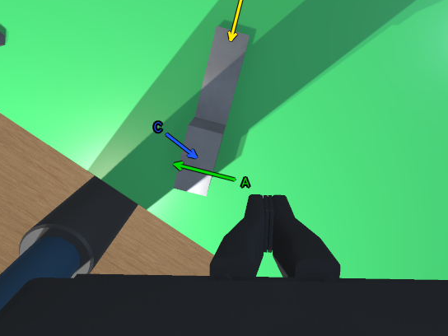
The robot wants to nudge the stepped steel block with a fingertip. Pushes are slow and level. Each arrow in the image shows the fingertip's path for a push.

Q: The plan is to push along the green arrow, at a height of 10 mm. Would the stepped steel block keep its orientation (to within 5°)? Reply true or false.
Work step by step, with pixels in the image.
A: The push goes from (234, 179) to (174, 164).
In the image, it goes mostly left.
The center of mass is at (206, 134).
The push's line passes below the center of mass.
Pushing left, below the center of mass, turns it clockwise.
Answer: false
